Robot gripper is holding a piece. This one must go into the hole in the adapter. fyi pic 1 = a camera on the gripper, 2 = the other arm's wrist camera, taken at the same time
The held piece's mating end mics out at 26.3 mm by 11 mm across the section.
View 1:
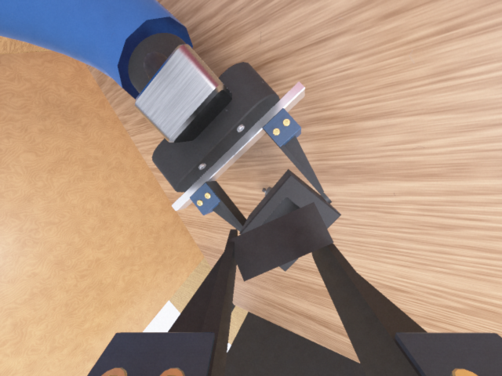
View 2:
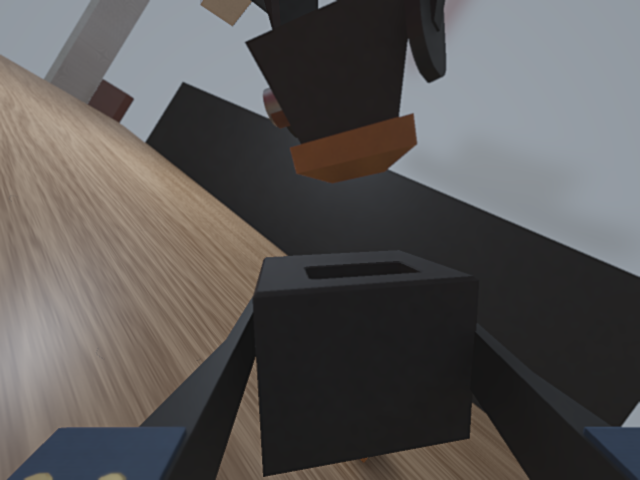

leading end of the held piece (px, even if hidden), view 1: (276, 231)
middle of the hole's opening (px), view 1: (279, 220)
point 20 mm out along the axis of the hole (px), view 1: (278, 233)
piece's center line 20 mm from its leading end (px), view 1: (278, 237)
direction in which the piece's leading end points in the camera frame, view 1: [0.10, 0.11, 0.99]
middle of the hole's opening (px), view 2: (360, 269)
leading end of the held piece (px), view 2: (358, 176)
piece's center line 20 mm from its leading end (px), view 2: (340, 82)
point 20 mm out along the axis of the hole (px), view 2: (360, 189)
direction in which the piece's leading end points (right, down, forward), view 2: [0.24, 0.93, 0.29]
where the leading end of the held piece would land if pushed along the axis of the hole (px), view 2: (359, 271)
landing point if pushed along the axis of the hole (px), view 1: (277, 217)
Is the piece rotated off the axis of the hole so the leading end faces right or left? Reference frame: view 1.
left
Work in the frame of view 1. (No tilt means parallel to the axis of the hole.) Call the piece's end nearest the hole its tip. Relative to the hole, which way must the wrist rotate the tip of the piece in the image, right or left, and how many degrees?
Right, 2 degrees
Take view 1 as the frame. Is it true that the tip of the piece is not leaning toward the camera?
Yes
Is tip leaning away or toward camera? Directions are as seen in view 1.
away
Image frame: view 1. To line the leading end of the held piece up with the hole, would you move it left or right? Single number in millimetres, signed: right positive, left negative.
1
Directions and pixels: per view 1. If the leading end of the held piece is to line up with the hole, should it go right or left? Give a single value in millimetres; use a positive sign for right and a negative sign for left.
1
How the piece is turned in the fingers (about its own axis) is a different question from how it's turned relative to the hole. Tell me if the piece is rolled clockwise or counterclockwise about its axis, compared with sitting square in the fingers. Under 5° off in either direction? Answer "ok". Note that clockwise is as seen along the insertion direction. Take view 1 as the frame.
counterclockwise
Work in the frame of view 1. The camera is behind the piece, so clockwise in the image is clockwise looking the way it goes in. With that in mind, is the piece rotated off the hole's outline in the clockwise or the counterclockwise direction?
It's rotated off in the clockwise direction.
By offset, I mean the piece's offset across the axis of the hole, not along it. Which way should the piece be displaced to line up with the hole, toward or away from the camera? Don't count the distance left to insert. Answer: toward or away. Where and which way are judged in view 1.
away
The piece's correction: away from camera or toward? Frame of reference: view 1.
Away from the camera.
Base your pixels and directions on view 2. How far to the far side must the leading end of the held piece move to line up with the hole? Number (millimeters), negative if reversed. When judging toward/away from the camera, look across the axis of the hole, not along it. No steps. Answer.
2
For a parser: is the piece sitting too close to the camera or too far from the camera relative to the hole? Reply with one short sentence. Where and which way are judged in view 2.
It is too close to the camera.
